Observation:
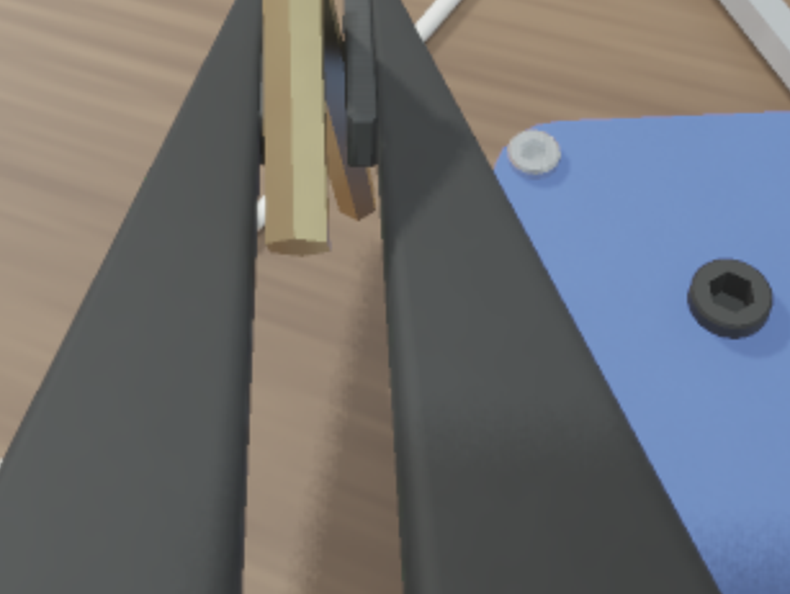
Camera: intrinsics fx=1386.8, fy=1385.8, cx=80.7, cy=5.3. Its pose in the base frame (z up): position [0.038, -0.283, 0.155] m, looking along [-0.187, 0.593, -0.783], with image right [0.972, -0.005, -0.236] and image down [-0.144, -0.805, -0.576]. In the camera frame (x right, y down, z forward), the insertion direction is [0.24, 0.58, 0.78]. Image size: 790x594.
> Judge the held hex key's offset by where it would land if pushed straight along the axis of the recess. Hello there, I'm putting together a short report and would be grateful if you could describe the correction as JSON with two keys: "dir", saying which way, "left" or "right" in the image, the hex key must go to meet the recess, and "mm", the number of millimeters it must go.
{"dir": "right", "mm": 44}

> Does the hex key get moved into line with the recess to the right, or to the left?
right

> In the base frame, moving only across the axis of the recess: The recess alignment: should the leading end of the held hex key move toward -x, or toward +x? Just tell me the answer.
+x

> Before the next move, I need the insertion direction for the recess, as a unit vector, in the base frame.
[0.00, 0.00, -1.00]

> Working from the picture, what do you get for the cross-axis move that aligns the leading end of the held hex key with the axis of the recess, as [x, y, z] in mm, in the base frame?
[42.1, -12.2, 0.0]

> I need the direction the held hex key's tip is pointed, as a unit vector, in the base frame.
[0.02, 0.18, -0.98]

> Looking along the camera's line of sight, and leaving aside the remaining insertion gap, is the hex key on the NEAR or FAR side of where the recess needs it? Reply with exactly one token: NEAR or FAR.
FAR

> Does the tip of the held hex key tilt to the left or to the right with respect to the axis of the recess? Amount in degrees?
1° left

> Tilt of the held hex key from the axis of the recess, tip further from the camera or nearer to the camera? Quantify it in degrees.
11° further

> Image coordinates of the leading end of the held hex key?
(357, 202)

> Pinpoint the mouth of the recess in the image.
(731, 291)

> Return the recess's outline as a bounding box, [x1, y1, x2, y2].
[709, 272, 754, 311]

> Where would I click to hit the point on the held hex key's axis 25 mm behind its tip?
(340, 135)

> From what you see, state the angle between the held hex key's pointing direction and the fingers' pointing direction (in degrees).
60

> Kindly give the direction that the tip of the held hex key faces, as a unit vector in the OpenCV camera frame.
[0.25, 0.42, 0.87]

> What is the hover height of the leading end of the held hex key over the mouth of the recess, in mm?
10

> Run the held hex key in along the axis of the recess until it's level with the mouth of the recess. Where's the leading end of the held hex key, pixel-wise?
(363, 239)

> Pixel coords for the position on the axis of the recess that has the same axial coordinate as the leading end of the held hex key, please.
(743, 253)
